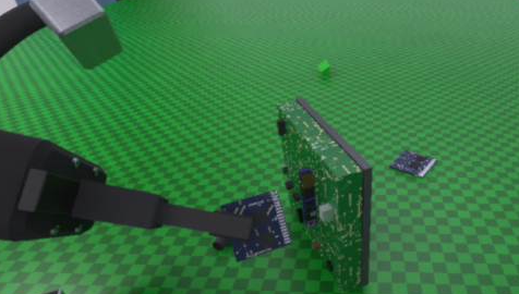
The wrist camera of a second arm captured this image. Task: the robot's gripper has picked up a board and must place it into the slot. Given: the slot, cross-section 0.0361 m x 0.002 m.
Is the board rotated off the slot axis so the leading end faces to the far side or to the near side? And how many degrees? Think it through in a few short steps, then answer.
If it were straight, the board would be seen about 80° from end-on
It's seen about 80° from end-on
Its back end leans 80 - 80 = 0°
Answer: 0°
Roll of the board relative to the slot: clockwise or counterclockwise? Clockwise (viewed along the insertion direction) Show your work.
Across its leading end, its midline runs from [276, 189] to [291, 243]
Matched to the slot, that would run from [280, 194] to [287, 237]
So it's rolled about 30° counterclockwise
Answer: Counterclockwise
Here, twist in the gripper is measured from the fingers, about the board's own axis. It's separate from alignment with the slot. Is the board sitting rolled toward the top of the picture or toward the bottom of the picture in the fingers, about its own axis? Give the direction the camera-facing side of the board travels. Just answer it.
Down
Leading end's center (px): [284, 216]
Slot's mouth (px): [302, 200]
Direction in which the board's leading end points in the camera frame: [0.90, -0.27, 0.35]
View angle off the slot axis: 77°
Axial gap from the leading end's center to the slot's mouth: 13.1 mm
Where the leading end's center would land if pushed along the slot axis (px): [303, 210]
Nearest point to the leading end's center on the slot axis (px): [282, 206]
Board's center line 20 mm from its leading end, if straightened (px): [252, 226]
